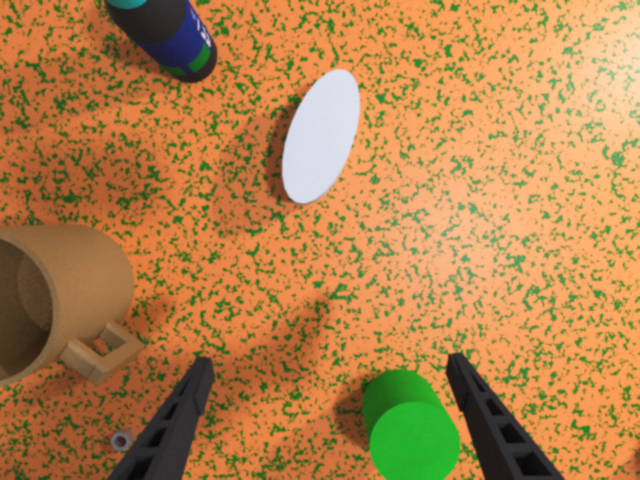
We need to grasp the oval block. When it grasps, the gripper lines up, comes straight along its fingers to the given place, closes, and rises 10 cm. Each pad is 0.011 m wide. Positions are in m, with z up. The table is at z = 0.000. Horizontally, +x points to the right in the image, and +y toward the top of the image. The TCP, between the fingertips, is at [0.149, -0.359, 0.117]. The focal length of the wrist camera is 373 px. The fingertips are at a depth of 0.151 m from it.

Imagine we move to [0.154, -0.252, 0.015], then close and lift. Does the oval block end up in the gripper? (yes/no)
yes

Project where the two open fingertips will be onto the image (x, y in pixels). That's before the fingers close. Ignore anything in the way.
[265, 146] and [408, 142]

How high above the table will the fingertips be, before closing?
0.015 m

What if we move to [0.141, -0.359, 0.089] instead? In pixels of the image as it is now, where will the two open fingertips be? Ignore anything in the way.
[215, 343] and [411, 340]

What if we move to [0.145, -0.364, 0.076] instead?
[230, 343] and [413, 340]
